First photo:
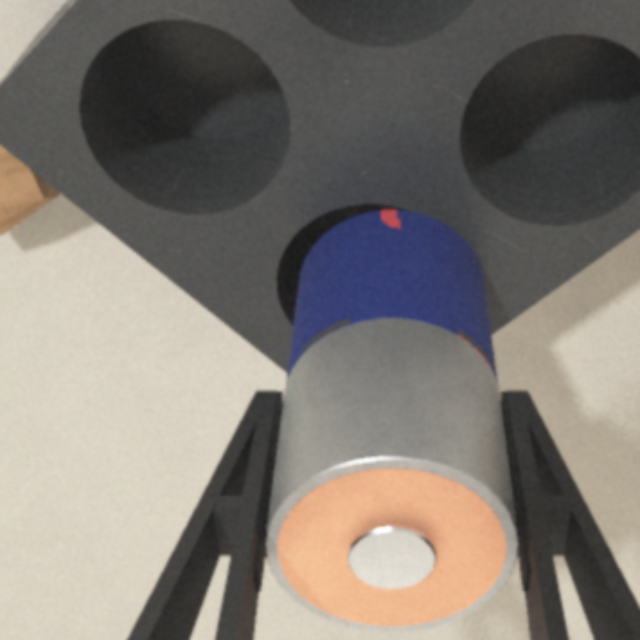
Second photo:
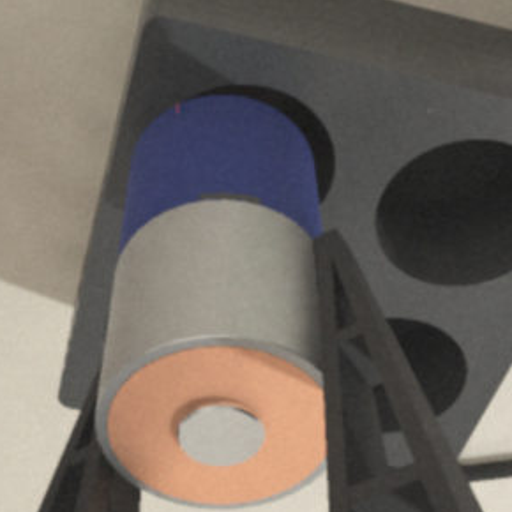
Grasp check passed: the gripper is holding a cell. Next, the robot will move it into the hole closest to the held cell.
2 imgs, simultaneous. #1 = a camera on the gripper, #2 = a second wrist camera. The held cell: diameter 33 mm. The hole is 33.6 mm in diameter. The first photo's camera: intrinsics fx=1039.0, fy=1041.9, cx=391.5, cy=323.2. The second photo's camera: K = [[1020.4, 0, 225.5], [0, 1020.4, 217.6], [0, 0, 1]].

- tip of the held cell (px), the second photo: [222, 174]
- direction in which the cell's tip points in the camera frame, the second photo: [0.00, -0.58, 0.81]
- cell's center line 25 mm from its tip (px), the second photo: [221, 260]
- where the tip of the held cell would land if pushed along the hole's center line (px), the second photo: [222, 174]
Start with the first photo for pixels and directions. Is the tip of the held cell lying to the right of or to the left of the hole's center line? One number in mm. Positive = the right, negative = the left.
3.8
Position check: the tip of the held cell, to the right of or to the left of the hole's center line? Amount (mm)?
3.8 mm right
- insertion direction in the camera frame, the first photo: [0.00, -0.58, 0.81]
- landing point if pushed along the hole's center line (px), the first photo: [391, 289]
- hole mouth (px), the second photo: [241, 167]
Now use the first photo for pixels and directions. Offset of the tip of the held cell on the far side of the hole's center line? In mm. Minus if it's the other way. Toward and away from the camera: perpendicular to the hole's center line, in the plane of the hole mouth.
0.5
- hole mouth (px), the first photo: [370, 287]
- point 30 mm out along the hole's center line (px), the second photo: [244, 272]
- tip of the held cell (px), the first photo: [391, 290]
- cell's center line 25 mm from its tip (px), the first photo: [391, 378]
